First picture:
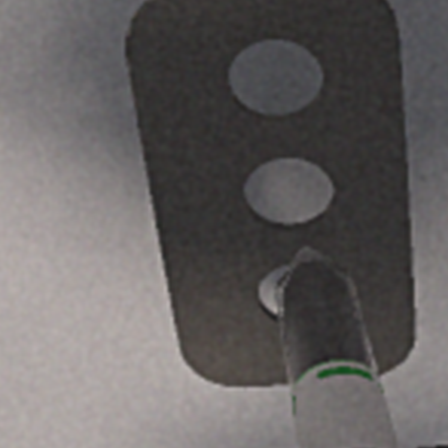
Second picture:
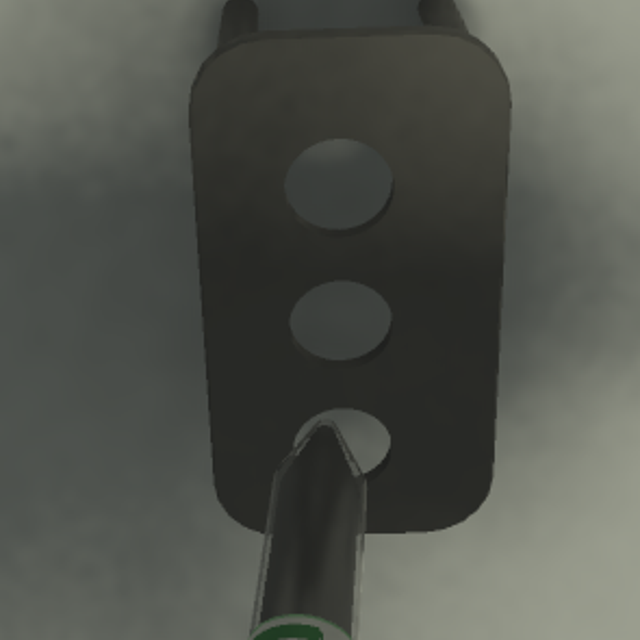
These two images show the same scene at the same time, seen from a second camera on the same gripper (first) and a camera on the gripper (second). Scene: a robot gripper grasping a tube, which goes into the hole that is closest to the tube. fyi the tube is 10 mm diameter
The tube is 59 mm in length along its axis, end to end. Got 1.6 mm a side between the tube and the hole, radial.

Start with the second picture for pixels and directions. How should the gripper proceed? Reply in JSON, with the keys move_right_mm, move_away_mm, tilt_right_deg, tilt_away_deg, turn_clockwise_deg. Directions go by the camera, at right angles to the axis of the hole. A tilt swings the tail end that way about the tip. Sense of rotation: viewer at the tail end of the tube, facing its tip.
{"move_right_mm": 2.7, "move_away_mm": -1.9, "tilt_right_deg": 7, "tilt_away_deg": -4, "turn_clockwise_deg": 0}
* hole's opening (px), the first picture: (288, 195)
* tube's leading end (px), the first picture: (306, 255)
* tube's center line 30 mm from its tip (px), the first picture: (337, 398)
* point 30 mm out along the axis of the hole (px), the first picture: (287, 329)
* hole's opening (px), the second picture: (341, 325)
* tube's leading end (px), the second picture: (326, 427)
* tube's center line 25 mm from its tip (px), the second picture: (306, 611)
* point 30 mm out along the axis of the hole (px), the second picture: (356, 488)
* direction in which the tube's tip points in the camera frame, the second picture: [0.11, -0.45, 0.89]
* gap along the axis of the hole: 17 mm
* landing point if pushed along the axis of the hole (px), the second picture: (320, 340)
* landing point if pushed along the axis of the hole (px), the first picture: (305, 182)
